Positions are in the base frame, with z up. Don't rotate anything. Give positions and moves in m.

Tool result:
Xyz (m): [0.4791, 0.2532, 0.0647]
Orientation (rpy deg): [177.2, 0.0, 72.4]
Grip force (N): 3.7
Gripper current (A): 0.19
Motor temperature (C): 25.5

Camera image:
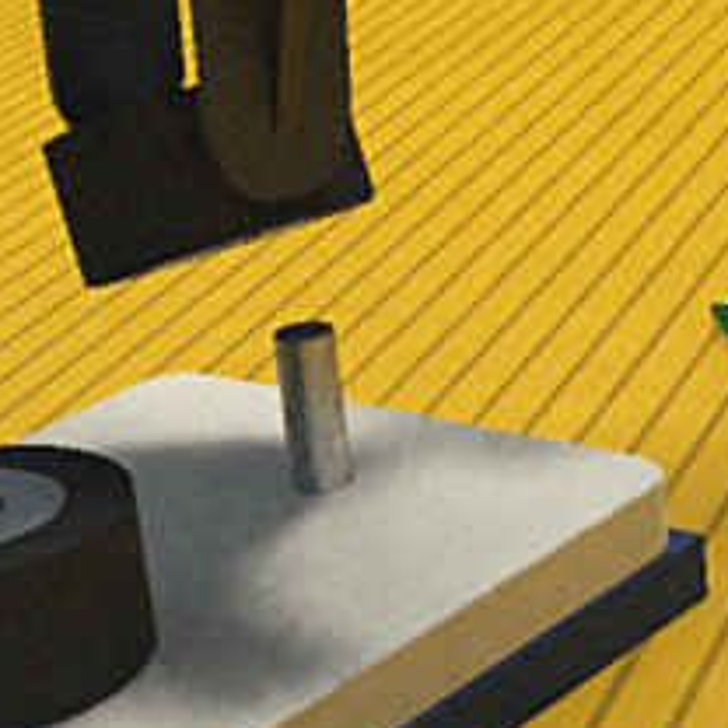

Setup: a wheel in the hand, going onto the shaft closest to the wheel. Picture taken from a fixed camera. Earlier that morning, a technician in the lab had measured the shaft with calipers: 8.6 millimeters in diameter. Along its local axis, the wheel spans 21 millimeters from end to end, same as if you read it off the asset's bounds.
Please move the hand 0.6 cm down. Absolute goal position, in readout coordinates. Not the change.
[0.4791, 0.2532, 0.0587]
